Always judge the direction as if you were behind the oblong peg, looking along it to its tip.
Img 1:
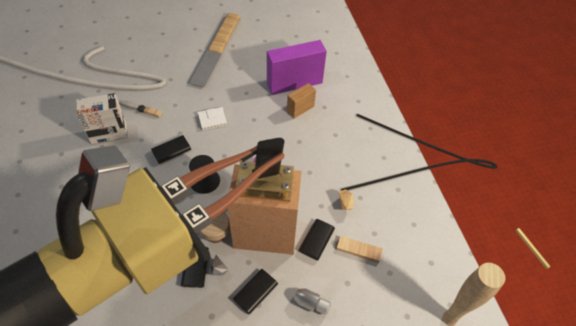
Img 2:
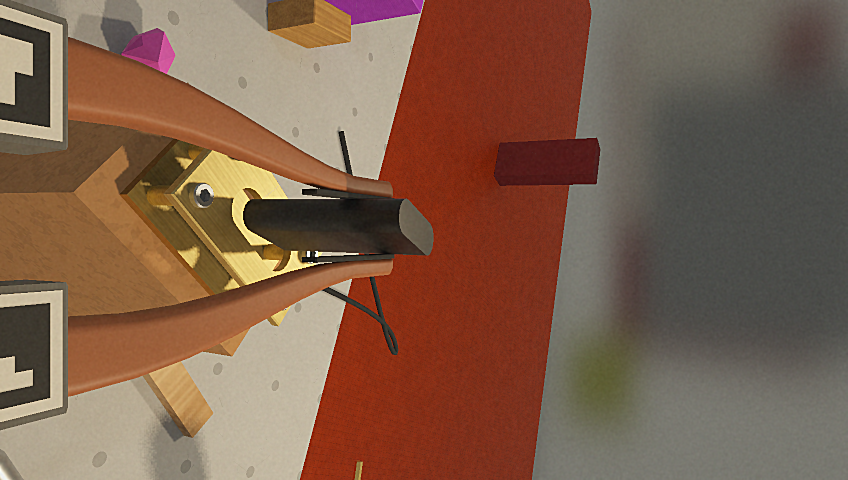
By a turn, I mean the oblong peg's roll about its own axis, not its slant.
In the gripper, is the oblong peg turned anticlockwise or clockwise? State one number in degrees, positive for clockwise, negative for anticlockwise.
19
